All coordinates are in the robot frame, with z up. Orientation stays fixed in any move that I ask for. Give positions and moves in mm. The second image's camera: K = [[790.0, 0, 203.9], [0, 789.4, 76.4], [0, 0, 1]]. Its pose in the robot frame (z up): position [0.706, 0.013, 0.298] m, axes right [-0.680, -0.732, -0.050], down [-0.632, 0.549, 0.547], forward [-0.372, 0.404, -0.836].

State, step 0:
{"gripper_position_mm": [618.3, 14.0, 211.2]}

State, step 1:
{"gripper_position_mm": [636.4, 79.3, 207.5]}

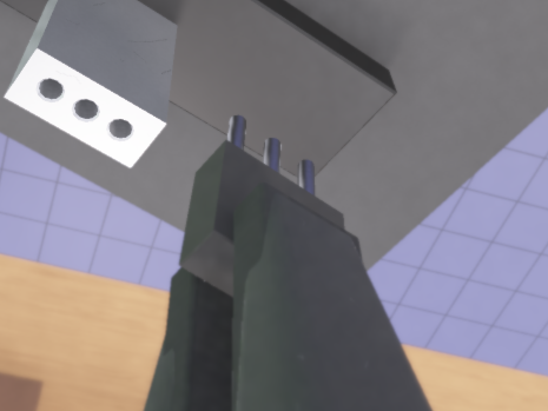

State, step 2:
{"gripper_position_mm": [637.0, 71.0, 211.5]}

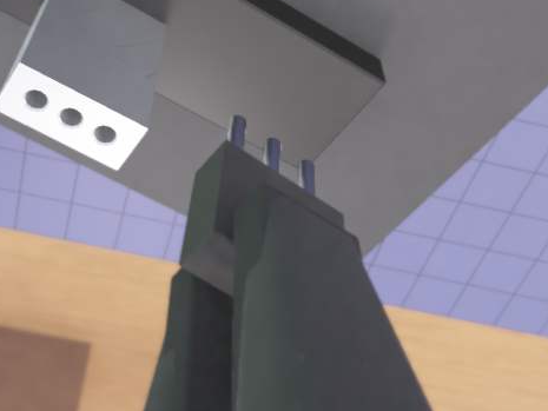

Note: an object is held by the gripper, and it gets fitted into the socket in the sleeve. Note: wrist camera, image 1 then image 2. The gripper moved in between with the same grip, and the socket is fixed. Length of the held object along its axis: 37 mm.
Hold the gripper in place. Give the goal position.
[637.0, 71.0, 211.5]
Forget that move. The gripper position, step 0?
[618.3, 14.0, 211.2]
